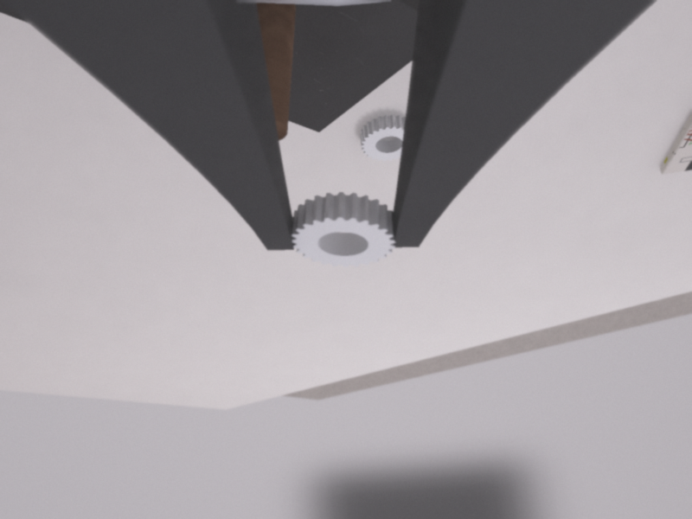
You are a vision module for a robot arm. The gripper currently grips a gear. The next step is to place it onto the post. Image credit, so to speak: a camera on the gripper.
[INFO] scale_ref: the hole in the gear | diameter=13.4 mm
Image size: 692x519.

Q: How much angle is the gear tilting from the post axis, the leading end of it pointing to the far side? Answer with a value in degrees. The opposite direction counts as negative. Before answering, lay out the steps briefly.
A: If it were straight, the gear would be seen about 69° from end-on
It's seen about 59° from end-on
Its tail end leans 69 - 59 = 10° to the near side, so its leading end points to the far side
Answer: 10
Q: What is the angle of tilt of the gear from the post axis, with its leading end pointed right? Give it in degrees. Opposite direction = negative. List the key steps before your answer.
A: Leading end at x=344, y=220
10 mm back along its center line: x=342, y=253
If it were straight, that would be at x=343, y=255
The difference has a component of 0.9 px left
At about 3.8 px/mm, that's 0.9 / 3.8 = 0.2 mm
Its tail end leans asin(0.2 / 10) = 1° that way, so its leading end points right
Answer: 1
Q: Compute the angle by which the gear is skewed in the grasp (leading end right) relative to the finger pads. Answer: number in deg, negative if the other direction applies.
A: 3
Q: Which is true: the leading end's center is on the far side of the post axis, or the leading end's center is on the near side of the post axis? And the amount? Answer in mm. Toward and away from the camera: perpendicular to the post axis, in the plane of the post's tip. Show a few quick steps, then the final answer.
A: Leading end at x=344, y=220, post at x=263, y=130
Gap along the axis ≈ 20.9 mm
Pushed straight on, it lands at x=346, y=151
Its miss has a component of 14.8 px to the far side
Scale that way ≈ 1.85 px/mm
Offset = 14.8 / 1.85 = 8.0 mm
Answer: 8.0 mm to the far side
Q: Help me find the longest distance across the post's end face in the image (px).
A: 50
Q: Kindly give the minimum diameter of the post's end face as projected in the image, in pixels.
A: 25
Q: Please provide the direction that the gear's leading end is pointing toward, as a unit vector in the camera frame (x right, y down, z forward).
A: [0.03, -0.89, 0.45]
